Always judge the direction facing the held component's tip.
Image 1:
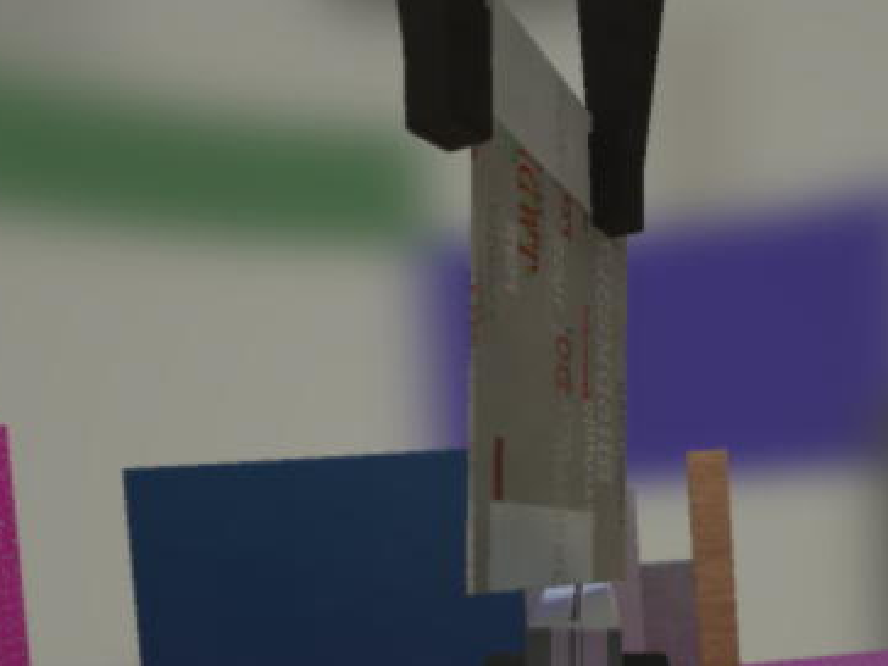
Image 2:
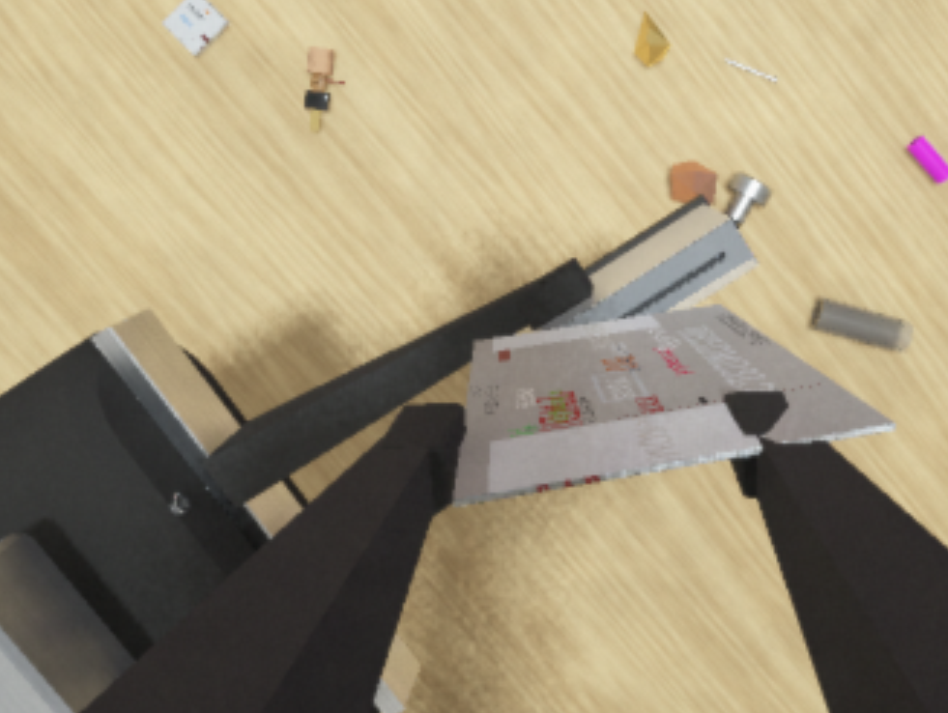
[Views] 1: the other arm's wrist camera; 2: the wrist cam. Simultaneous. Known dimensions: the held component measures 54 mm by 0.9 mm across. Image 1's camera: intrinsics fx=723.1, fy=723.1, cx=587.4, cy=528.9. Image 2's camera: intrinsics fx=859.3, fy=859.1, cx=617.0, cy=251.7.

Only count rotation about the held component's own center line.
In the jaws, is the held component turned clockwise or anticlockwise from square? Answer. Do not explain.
clockwise
